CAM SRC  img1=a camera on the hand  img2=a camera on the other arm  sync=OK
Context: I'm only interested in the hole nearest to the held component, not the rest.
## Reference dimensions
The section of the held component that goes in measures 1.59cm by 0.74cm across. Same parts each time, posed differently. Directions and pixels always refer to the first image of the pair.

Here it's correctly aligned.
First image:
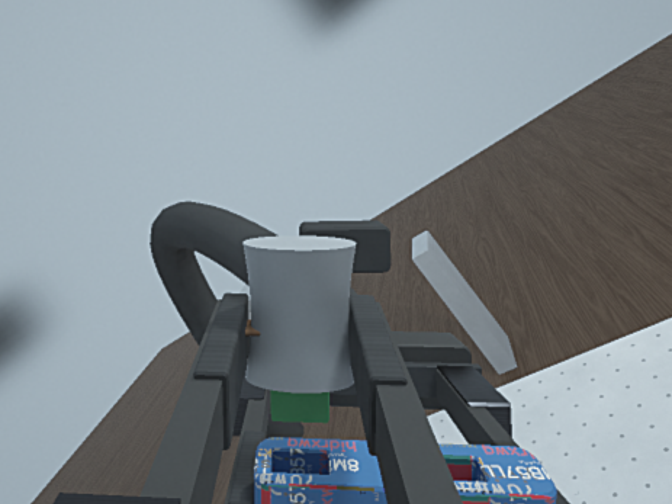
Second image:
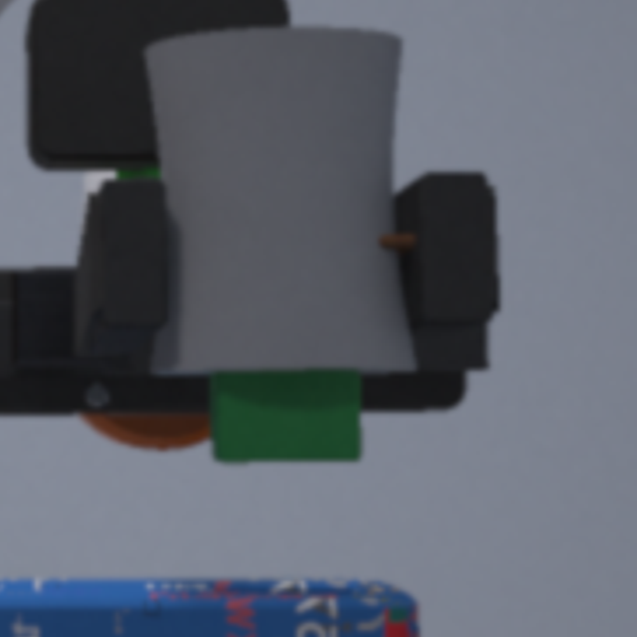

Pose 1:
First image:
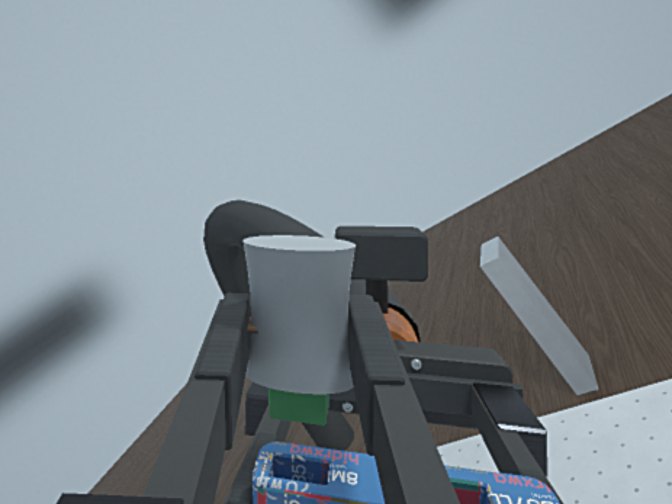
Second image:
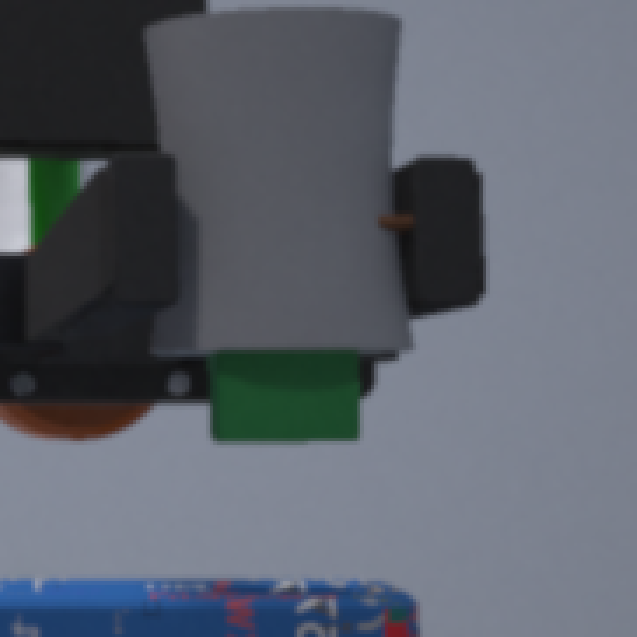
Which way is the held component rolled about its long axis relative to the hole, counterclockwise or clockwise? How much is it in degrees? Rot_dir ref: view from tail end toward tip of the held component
0°
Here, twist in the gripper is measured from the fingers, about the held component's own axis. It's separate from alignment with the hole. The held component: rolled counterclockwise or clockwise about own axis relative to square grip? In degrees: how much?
8° clockwise
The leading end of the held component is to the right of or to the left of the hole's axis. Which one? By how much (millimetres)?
0.0 mm
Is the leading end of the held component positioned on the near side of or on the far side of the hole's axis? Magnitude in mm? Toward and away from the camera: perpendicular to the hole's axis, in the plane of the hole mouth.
0.1 mm to the near side
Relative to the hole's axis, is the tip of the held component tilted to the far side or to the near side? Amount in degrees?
0°
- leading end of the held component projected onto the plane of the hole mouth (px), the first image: [299, 468]

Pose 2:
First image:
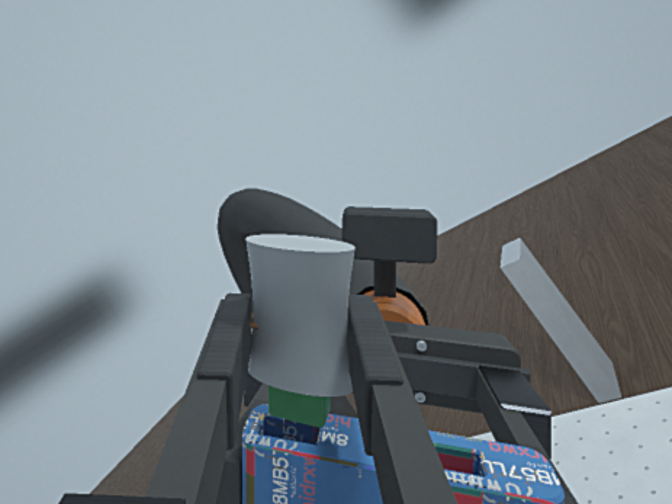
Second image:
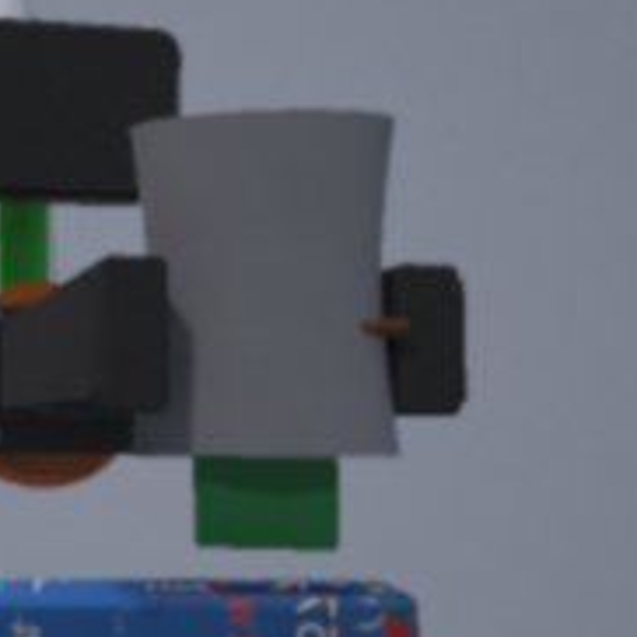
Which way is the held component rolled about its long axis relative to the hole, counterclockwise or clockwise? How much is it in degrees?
7° clockwise
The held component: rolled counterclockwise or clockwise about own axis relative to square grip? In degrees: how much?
17° clockwise
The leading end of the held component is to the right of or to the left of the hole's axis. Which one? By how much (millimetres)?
2.7 mm right
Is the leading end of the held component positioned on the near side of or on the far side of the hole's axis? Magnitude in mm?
0.2 mm to the near side
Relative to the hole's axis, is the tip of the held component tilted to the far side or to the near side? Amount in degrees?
0°
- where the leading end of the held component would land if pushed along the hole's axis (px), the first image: [299, 429]

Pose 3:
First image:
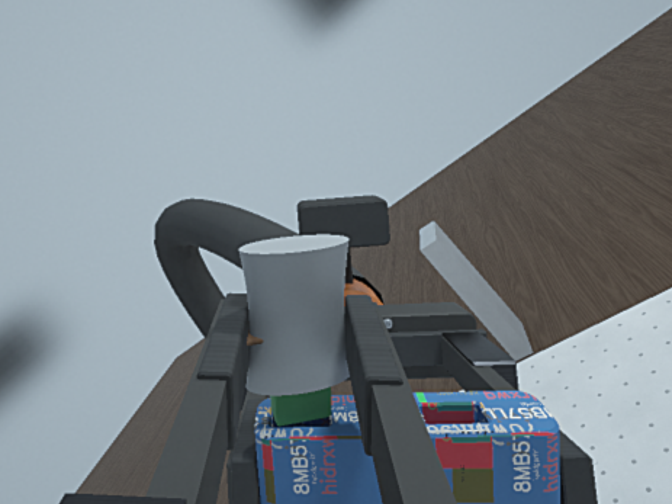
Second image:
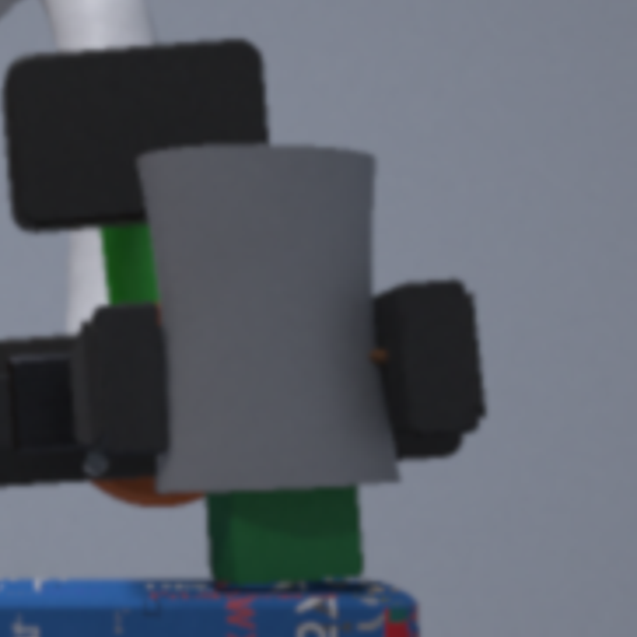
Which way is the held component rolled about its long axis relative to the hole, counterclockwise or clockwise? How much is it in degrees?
16° counterclockwise
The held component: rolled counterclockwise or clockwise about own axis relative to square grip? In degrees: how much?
16° counterclockwise
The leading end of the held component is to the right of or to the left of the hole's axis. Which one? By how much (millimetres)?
0.2 mm right
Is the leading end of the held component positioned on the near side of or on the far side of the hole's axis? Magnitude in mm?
0.1 mm to the near side
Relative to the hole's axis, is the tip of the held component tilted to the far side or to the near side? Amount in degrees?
2° to the far side
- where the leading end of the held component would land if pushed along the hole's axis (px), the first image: [301, 416]

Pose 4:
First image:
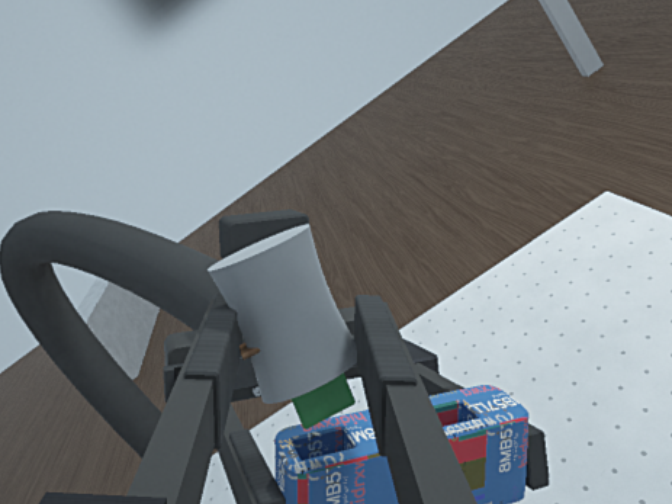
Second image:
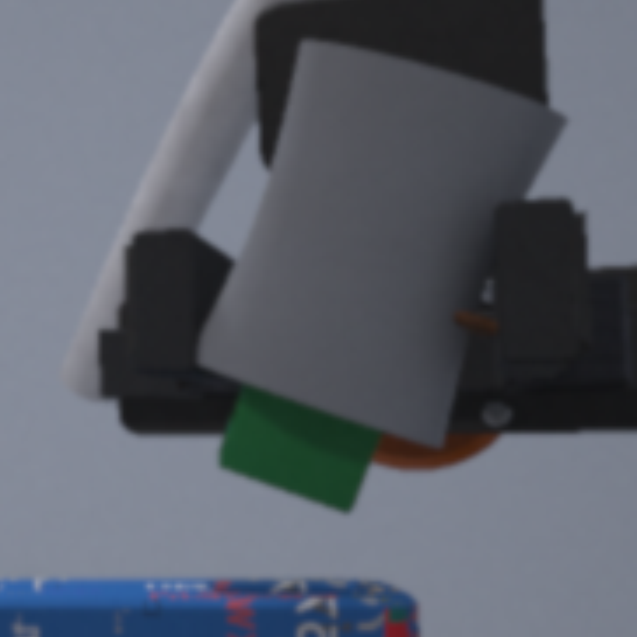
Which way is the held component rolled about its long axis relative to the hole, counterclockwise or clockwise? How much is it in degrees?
6° clockwise
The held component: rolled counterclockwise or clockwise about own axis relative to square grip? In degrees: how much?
13° counterclockwise
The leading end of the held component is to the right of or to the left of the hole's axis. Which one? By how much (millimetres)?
1.0 mm right
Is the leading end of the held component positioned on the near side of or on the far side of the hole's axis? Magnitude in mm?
2.3 mm to the near side
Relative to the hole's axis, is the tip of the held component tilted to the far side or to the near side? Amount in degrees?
1° to the near side
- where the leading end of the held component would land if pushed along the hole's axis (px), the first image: [327, 448]
